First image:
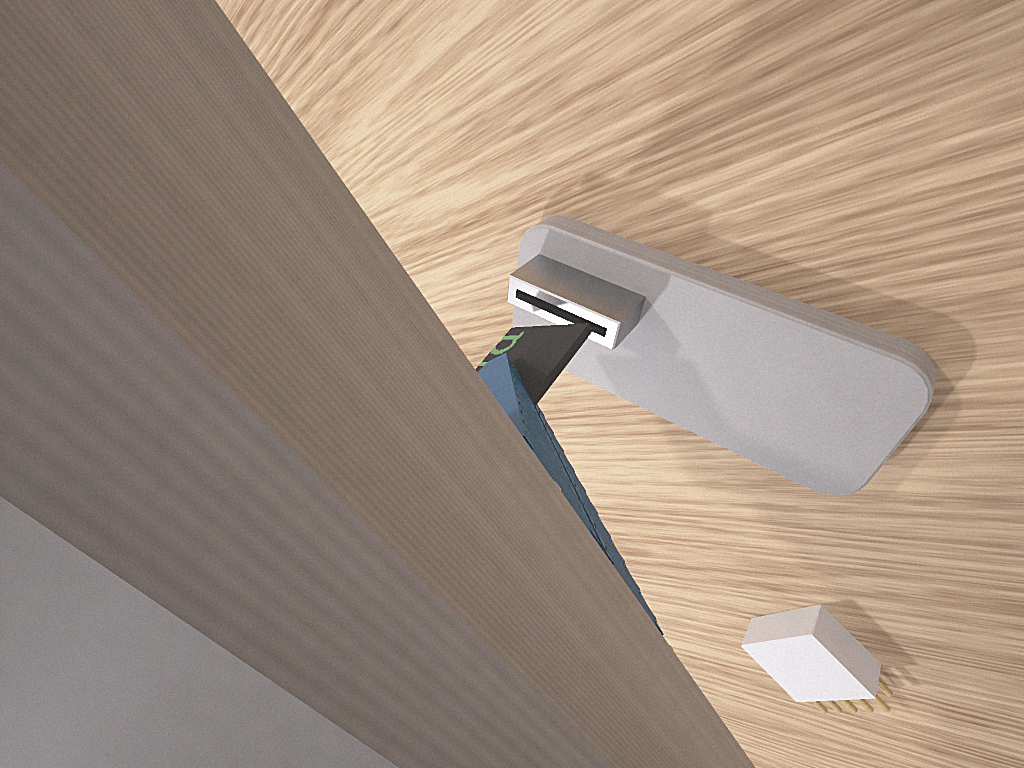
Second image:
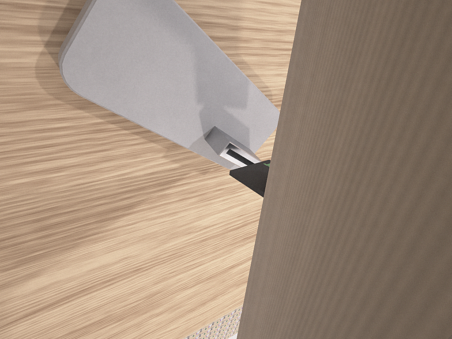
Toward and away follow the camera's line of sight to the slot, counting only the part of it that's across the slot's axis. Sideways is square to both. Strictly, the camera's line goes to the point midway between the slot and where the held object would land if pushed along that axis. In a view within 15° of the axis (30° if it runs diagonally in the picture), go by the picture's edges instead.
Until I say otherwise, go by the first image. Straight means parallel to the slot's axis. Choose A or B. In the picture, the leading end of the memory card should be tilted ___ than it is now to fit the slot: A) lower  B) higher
A
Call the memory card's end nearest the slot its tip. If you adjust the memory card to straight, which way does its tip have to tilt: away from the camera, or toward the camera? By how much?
Away from the camera, 11 degrees
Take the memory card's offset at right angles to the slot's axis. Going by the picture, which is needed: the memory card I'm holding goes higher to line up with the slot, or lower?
higher
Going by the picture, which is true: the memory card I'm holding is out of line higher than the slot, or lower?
lower
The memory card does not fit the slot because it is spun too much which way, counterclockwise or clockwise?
counterclockwise
